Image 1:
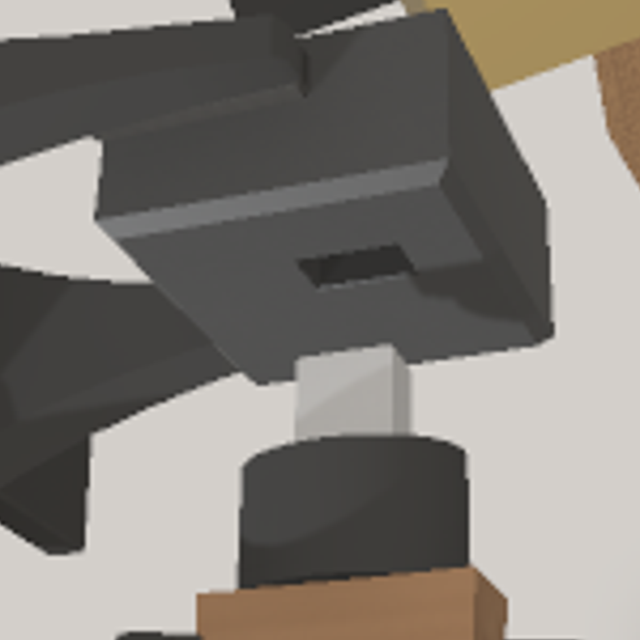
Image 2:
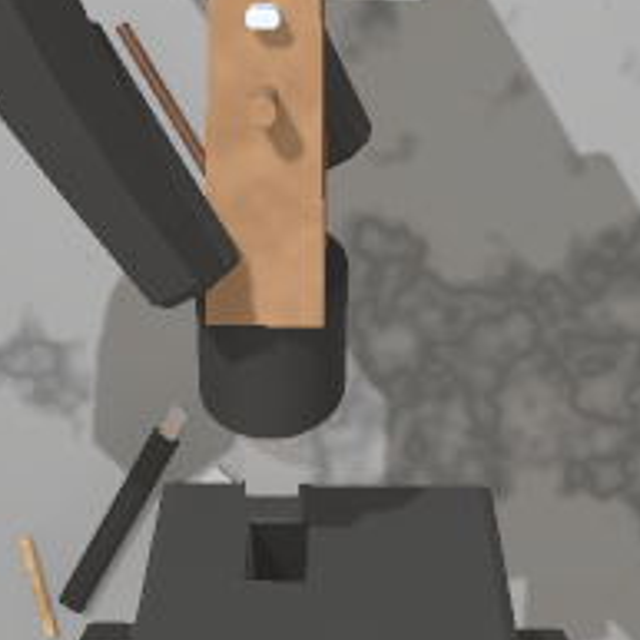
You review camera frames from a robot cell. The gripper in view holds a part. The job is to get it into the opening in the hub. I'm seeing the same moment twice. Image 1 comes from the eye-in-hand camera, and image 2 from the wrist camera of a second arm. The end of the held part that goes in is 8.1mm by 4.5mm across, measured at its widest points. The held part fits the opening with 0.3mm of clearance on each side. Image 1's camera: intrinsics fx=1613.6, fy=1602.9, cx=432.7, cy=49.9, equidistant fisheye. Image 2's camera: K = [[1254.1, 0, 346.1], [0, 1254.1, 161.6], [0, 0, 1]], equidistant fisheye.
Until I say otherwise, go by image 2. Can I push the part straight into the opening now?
Yes. It's lined up and straight, so push it straight in.

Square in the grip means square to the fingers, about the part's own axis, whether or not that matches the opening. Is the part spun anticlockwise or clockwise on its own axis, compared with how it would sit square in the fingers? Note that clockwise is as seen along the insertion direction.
Anticlockwise
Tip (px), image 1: (354, 362)
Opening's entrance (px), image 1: (357, 267)
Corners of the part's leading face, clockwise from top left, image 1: (299, 357), (390, 344), (407, 365), (319, 378)
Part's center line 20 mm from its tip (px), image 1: (352, 596)
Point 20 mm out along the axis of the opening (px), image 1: (354, 490)
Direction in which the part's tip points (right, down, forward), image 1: [-0.01, -0.80, 0.60]
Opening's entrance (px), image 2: (277, 549)
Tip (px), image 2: (273, 470)
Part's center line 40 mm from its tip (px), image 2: (271, 19)
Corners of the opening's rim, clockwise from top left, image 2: (252, 520), (306, 521), (304, 580), (246, 578)
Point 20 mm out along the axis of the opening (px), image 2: (275, 360)
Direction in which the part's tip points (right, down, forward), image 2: [-0.02, 0.94, 0.34]
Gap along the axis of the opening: 8.9 mm
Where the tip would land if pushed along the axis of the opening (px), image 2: (274, 549)
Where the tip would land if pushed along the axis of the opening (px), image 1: (355, 266)

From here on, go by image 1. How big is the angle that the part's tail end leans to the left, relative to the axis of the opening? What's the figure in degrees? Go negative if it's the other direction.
0
